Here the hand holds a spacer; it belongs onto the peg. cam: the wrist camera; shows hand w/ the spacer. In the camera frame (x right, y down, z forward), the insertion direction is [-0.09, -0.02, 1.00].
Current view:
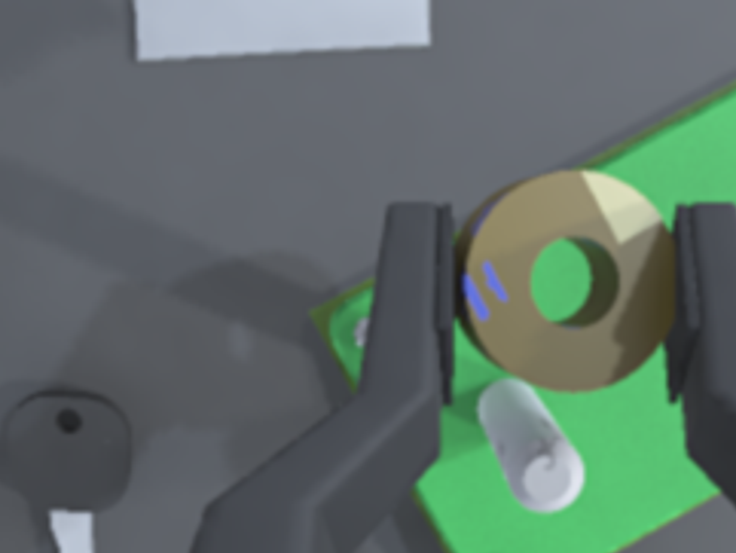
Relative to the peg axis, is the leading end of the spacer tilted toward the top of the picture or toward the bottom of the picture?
Down
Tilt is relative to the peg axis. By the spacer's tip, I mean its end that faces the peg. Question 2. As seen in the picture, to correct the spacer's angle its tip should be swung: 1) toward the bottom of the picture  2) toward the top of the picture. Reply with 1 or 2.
2
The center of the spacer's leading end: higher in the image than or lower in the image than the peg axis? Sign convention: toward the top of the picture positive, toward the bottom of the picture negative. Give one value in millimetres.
22.5
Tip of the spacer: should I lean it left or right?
Right.
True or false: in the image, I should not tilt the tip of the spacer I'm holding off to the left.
True
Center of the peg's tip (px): (547, 479)
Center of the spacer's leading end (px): (549, 279)
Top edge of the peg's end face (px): (548, 456)
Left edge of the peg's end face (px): (524, 479)
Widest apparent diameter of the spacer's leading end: 205 px
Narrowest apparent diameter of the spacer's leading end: 197 px
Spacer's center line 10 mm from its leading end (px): (573, 282)
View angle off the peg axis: 16°
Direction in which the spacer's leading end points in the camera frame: [-0.20, 0.04, 0.98]
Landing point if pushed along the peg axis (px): (547, 277)
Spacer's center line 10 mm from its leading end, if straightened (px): (562, 288)
